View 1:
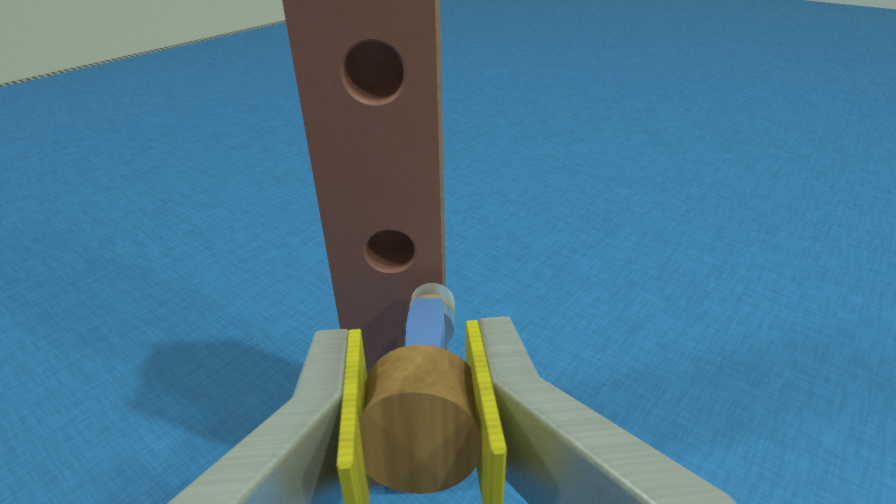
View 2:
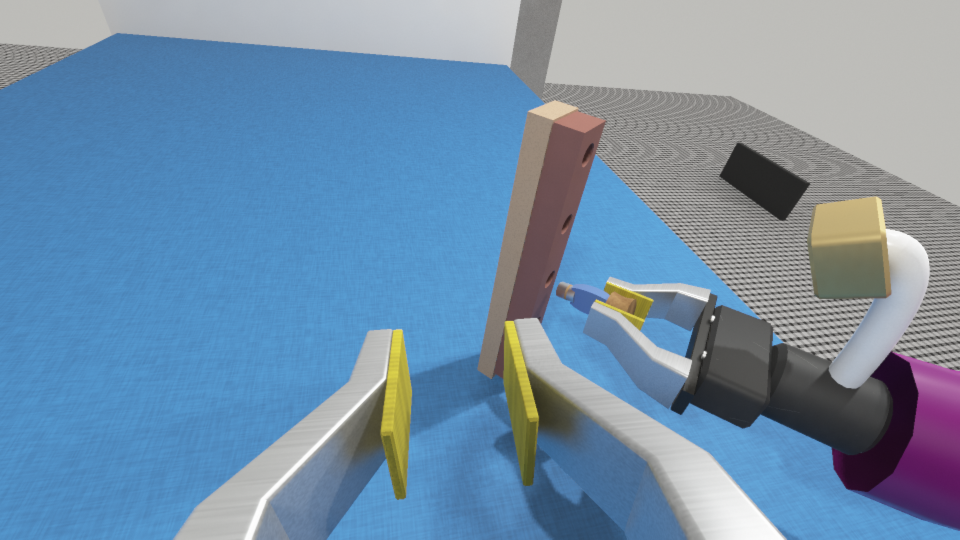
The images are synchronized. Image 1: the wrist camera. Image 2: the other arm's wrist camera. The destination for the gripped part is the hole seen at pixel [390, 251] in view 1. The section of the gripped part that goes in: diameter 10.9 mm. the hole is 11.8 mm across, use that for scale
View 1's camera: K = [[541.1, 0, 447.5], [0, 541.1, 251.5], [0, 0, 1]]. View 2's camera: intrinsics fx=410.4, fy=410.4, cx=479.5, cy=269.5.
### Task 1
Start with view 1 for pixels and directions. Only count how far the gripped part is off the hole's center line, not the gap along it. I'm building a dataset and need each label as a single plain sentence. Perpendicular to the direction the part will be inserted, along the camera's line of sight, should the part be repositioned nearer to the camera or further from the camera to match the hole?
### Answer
It should be repositioned nearer to the camera.

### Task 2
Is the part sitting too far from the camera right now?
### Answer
Yes

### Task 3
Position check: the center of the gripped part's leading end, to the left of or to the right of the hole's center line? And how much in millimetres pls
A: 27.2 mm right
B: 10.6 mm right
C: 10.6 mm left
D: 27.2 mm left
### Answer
B

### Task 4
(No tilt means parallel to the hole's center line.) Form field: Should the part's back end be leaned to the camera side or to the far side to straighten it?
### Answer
The back end should be leaned 11° to the far side.

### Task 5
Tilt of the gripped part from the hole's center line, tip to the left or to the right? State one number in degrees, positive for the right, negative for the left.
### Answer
5

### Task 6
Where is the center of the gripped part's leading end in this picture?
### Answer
(432, 301)

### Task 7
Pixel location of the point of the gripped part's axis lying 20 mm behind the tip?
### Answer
(427, 347)

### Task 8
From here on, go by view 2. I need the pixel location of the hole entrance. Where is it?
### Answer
(549, 279)

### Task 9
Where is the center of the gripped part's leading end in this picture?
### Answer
(559, 288)

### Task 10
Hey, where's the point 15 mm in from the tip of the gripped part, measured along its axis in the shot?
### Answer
(579, 296)

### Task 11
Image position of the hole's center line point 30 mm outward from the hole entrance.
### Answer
(592, 301)

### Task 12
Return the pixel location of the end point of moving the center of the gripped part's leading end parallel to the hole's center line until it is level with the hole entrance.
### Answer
(552, 285)

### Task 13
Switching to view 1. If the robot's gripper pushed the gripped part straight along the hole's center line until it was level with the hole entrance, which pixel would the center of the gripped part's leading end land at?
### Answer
(432, 287)
